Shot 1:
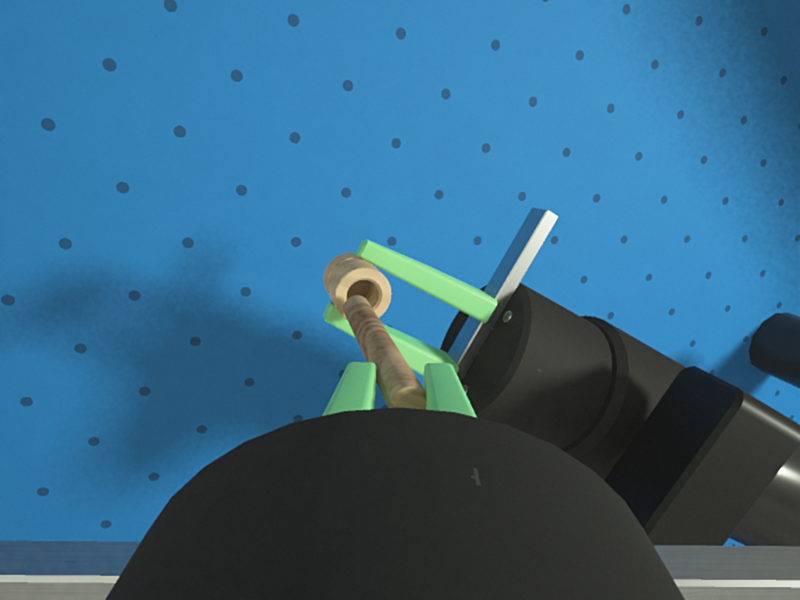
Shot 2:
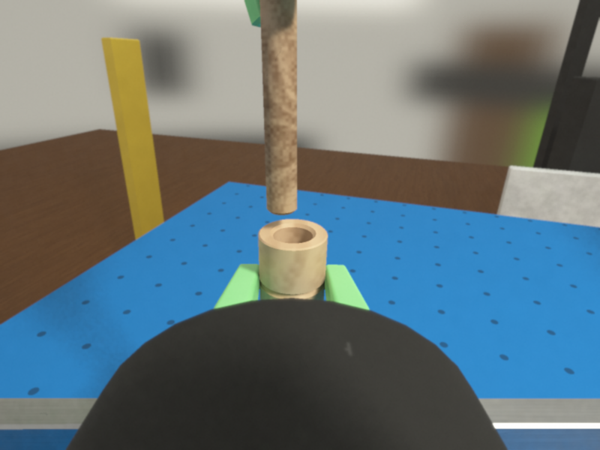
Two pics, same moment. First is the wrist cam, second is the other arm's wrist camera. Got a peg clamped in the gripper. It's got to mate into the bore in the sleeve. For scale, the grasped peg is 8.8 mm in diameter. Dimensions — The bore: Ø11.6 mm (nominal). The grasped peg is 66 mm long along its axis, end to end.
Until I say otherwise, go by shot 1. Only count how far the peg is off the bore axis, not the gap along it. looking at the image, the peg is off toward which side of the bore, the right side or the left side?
the left side
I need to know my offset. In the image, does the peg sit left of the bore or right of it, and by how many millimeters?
Left of it, 3.9 mm
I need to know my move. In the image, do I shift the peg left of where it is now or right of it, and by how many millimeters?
Right of it, 3.9 mm
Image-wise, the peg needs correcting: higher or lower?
Higher
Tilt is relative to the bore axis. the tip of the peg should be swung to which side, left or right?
left
